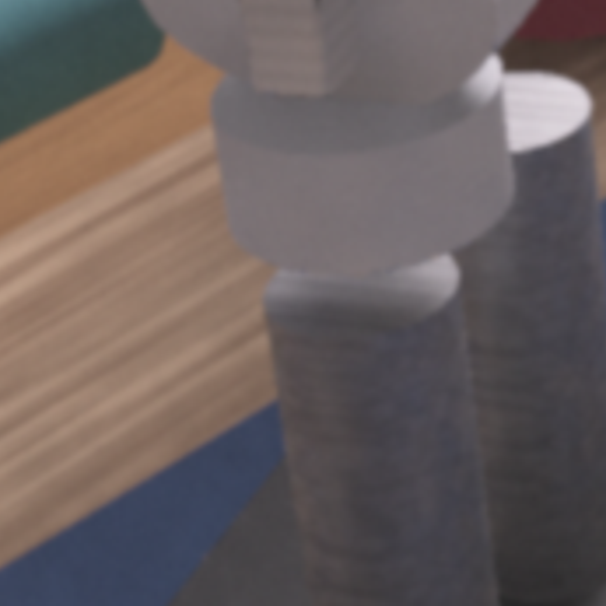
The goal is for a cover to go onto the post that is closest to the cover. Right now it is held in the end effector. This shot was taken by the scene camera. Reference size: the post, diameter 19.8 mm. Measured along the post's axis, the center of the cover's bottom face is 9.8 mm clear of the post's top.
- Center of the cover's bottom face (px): (372, 203)
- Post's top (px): (361, 286)
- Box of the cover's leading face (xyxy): [229, 136, 514, 276]
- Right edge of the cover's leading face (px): (513, 182)
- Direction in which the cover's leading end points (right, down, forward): [0.06, 0.91, 0.41]
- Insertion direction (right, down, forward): [0.06, 0.91, 0.41]
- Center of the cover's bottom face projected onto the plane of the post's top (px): (383, 287)
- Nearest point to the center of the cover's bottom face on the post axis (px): (349, 201)
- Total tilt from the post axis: 0°
